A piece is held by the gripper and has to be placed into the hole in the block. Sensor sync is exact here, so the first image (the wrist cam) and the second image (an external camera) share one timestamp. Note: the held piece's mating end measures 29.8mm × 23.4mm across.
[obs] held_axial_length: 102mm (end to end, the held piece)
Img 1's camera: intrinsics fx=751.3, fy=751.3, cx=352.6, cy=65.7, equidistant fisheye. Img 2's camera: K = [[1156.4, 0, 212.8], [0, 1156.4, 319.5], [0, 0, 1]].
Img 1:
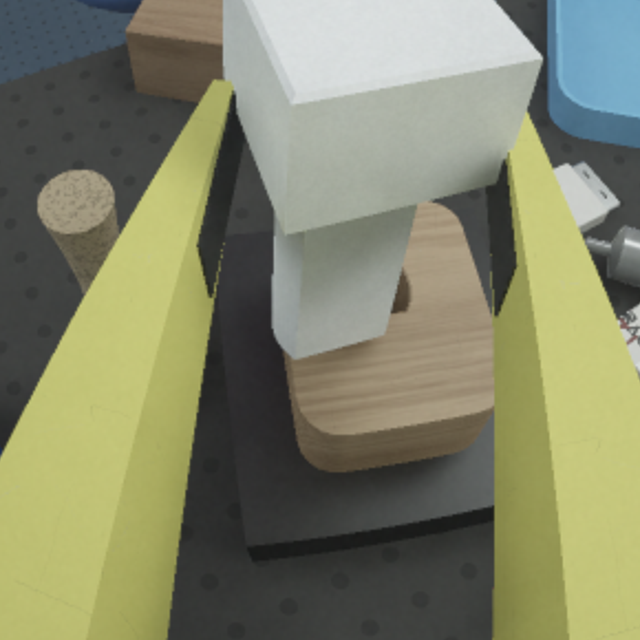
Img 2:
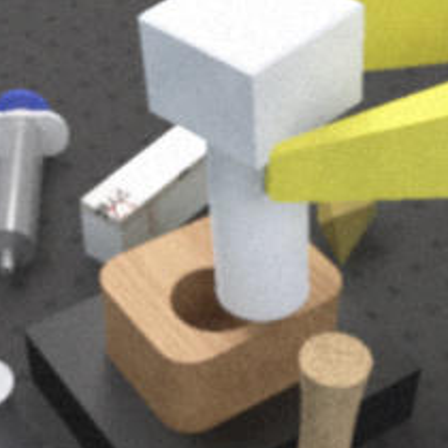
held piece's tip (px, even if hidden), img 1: [329, 322]
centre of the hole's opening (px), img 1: [356, 290]
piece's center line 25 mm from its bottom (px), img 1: [336, 268]
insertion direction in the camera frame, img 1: [-0.06, 0.73, 0.68]
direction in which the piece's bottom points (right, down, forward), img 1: [-0.10, 0.77, 0.63]
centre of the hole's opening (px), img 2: [216, 298]
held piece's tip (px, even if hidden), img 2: [263, 289]
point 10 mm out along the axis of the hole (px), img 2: [216, 276]
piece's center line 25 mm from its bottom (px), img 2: [260, 231]
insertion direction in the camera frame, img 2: [-0.01, 0.70, 0.72]
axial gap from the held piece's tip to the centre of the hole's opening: 5.4 mm
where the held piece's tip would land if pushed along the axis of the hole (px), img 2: [262, 301]
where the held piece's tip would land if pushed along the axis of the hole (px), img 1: [328, 331]
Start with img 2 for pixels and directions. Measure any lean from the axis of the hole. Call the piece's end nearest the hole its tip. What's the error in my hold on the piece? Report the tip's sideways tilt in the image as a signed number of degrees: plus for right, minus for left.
4°
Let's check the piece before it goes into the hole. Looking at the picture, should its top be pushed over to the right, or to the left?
Right
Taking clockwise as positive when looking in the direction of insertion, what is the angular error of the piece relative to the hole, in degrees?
-10°
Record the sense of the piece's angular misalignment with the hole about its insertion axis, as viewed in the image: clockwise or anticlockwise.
anticlockwise
